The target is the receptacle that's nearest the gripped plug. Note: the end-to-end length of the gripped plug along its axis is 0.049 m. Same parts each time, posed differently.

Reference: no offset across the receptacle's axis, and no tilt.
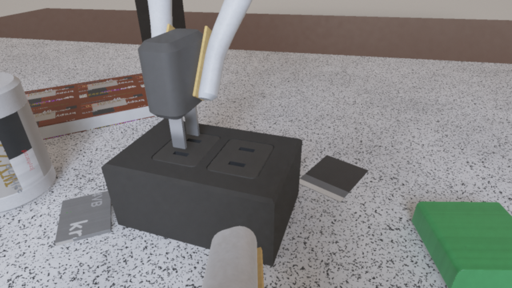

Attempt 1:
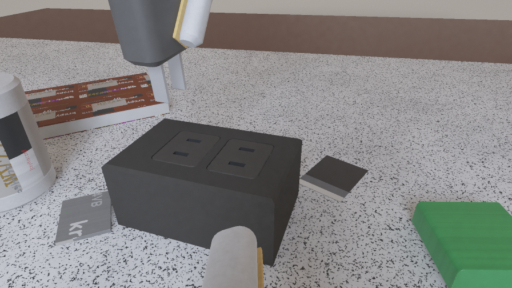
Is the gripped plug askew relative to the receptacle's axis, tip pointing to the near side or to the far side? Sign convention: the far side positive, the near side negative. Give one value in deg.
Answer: 4

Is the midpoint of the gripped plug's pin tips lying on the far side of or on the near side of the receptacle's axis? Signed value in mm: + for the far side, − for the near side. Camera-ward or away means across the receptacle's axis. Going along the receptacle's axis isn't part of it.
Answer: -3

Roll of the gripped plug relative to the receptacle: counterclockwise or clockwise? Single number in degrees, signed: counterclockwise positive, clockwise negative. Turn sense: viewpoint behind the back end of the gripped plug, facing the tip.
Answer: -3

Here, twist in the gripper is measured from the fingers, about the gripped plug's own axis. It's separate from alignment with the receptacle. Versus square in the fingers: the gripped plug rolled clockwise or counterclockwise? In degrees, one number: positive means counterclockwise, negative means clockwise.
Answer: 0
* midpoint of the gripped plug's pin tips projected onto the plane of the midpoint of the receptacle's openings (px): (180, 151)

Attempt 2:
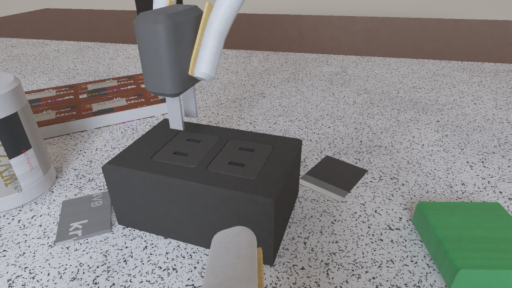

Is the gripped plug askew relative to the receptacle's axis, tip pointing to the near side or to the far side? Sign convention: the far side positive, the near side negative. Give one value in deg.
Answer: 0

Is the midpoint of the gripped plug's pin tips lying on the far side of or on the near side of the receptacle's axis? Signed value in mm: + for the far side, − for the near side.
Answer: 0

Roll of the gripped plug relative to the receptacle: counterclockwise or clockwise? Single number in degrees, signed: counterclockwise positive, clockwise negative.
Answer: 0

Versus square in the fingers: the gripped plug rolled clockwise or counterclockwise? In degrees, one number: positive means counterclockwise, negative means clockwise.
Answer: 10
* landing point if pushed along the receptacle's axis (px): (187, 147)
